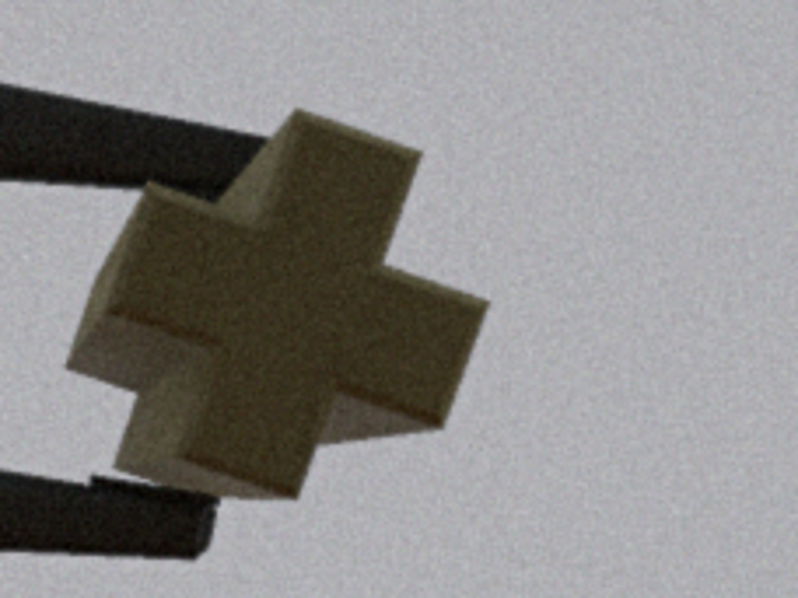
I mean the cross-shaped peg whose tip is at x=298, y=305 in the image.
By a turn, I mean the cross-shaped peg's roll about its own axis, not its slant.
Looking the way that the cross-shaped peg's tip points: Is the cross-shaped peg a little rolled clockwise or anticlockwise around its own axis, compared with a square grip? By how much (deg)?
anticlockwise, 8.8 deg
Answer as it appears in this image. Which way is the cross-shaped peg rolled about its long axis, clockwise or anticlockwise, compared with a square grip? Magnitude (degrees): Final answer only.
clockwise, 8.8 deg
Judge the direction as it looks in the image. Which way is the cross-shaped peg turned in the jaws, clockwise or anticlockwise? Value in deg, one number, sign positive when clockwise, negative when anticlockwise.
+8.8
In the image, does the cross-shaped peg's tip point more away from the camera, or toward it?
toward
